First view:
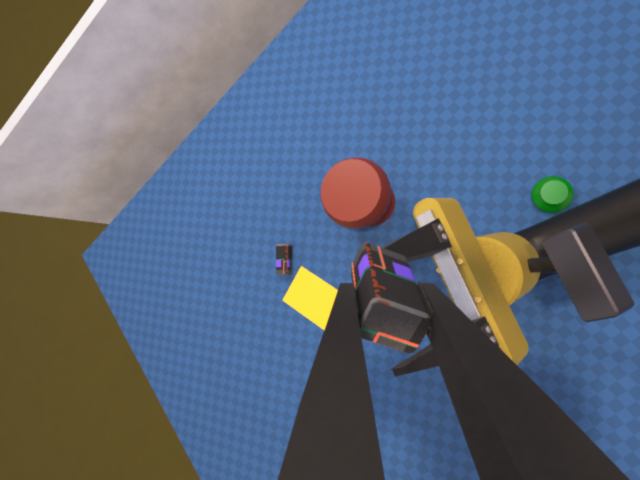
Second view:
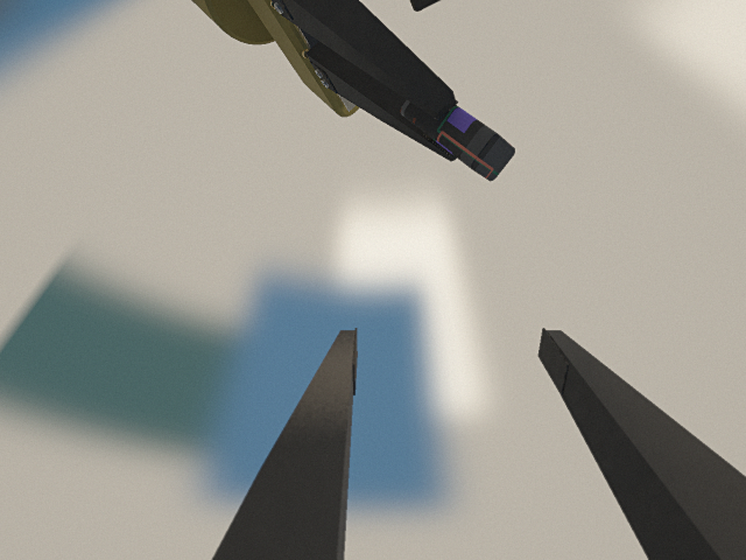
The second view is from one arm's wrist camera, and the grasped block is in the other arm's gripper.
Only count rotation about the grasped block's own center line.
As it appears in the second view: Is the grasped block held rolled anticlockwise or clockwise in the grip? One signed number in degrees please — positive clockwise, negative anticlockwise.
-21.0

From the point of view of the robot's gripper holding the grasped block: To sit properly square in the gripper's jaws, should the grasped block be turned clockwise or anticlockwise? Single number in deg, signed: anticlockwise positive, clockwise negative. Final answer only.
21.0

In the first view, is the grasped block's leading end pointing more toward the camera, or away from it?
away
